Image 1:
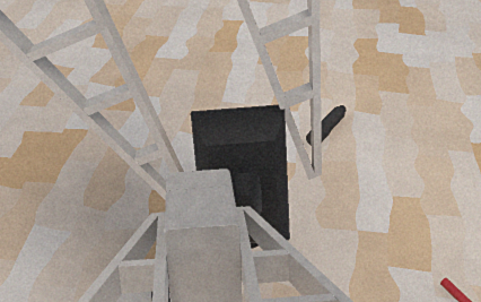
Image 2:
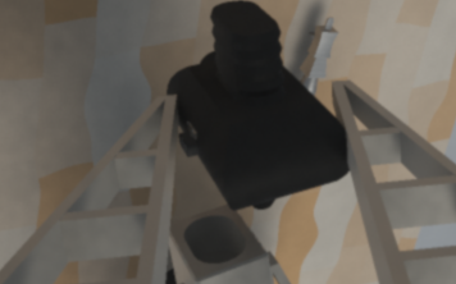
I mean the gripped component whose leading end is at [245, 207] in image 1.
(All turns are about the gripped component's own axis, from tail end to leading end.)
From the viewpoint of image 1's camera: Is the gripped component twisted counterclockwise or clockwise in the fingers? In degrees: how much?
18° clockwise
